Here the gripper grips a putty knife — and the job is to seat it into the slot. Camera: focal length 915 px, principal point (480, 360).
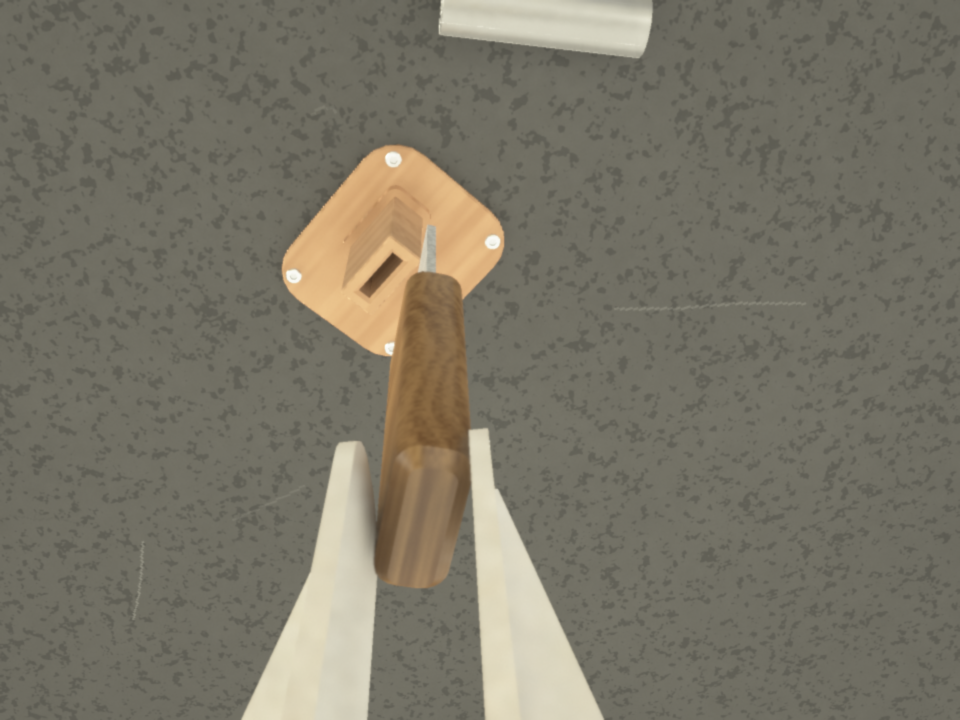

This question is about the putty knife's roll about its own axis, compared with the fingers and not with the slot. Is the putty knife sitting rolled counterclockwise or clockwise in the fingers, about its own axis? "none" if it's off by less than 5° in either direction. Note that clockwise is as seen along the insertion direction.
clockwise
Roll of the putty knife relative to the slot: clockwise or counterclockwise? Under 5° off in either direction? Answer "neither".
counterclockwise
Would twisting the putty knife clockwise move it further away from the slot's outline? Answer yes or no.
No
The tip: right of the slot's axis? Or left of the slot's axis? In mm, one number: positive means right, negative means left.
9.9
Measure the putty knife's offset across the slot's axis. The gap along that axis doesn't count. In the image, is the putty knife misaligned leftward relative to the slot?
No
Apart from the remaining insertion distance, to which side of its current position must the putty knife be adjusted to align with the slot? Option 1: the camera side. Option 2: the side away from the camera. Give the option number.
2
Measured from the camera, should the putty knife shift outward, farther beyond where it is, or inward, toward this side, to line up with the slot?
Outward
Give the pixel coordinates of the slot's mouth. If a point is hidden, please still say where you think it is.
(380, 276)
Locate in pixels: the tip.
(427, 236)
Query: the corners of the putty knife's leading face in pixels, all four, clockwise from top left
(427, 224), (431, 225), (426, 248), (422, 247)
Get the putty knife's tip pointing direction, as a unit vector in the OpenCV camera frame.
[-0.04, -0.48, 0.87]
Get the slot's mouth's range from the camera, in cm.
21.6 cm
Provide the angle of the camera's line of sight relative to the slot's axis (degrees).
23.9°
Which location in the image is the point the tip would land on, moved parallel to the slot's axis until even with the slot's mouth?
(427, 233)
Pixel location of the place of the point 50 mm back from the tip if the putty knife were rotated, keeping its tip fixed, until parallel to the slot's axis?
(425, 337)
